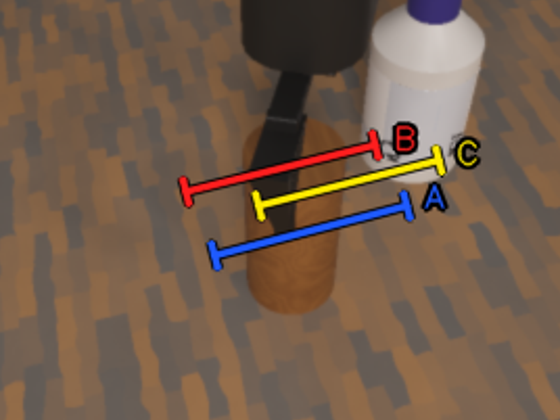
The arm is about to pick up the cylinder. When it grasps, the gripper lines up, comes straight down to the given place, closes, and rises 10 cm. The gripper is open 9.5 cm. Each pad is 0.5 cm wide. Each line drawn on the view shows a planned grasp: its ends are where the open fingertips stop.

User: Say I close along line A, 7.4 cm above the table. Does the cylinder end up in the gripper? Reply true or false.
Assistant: false
